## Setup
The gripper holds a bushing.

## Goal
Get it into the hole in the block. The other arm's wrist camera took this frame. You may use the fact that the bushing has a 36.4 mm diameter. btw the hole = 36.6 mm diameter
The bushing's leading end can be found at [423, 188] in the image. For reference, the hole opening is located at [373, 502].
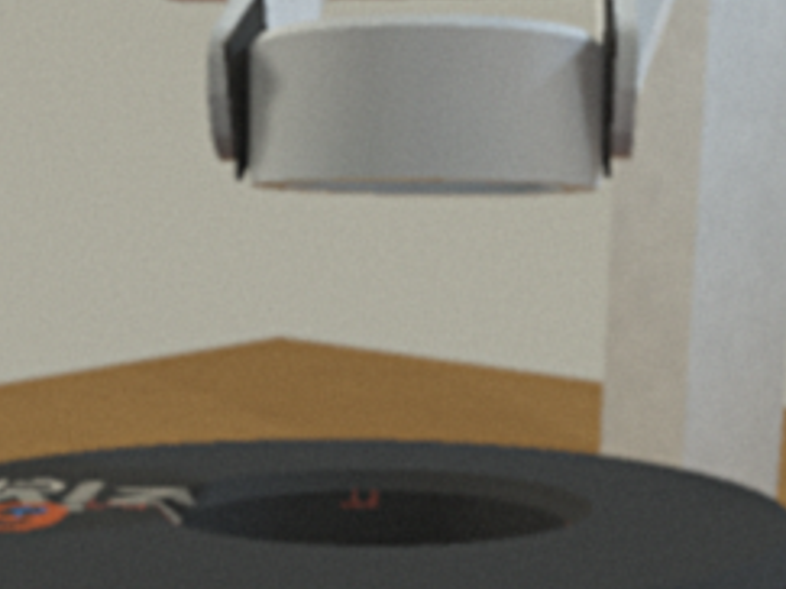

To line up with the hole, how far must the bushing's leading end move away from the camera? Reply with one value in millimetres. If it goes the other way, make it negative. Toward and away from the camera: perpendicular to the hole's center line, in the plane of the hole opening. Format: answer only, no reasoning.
-21.9

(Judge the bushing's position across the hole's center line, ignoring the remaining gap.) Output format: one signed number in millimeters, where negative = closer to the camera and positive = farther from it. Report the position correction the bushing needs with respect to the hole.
-21.9

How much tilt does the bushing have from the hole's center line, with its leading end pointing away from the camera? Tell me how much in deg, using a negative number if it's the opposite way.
-1

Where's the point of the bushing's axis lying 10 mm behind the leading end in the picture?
[426, 88]

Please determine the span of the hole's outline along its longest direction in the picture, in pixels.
394

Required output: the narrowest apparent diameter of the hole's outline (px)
70

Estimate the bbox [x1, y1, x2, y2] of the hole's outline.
[176, 471, 570, 541]

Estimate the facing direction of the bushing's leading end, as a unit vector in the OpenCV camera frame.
[-0.01, 0.98, 0.18]

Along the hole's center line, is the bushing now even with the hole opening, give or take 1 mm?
no

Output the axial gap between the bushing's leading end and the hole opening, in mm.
29.4
